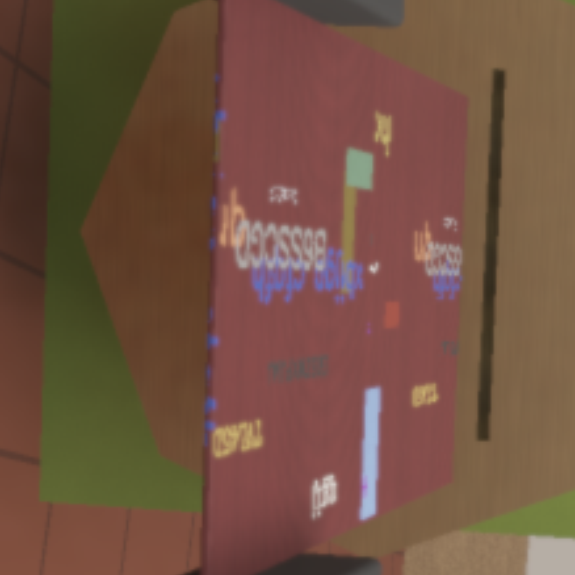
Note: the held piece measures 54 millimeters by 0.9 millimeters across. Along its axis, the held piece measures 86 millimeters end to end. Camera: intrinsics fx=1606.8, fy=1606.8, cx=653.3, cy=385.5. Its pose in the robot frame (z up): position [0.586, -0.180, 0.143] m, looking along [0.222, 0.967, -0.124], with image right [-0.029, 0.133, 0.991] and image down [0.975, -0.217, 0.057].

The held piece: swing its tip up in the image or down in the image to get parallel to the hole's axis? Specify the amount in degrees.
0.3° down
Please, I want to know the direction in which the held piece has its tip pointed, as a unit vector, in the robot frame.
[0.16, 0.99, 0.00]
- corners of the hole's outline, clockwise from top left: (492,71), (505,72), (489,438), (476,437)
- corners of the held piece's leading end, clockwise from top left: (462,107), (468,107), (453,472), (446,472)
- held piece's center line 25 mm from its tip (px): (407,290)
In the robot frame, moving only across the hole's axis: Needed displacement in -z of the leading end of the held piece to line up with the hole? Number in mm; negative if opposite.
-1.4
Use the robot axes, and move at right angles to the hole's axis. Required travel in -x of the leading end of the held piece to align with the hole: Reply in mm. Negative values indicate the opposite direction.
+5.3
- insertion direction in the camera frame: [0.13, -0.05, 0.99]
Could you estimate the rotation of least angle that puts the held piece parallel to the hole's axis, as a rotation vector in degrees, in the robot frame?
[0, 0, 0]
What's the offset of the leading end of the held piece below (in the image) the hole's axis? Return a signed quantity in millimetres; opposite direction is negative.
+5.3
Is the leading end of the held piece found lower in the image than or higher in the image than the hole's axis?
lower
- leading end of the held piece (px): (457,291)
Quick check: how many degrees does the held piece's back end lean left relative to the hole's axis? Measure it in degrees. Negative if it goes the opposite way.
0.0
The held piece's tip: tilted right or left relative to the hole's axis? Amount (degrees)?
0.0°
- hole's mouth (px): (490,256)
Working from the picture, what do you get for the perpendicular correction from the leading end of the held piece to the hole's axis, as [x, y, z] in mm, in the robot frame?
[-5.3, 0.9, 1.4]
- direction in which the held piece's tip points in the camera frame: [0.13, -0.06, 0.99]
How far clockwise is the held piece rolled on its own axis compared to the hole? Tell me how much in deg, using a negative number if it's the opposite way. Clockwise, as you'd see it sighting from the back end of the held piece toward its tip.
0.0
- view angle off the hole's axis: 13.2°
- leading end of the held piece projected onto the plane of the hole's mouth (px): (479,291)
